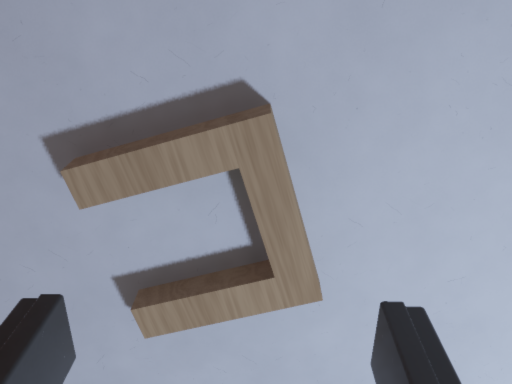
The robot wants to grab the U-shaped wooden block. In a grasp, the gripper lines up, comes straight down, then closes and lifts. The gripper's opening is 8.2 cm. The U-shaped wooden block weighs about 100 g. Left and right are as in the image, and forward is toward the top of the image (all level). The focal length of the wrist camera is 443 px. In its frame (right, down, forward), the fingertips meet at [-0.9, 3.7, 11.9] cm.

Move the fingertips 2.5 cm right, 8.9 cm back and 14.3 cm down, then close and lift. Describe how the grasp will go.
A finger hits the U-shaped wooden block on the way in.

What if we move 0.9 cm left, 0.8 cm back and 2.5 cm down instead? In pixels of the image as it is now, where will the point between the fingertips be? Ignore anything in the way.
[202, 294]

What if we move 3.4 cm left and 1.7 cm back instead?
[104, 374]

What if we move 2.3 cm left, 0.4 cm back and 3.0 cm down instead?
[160, 277]
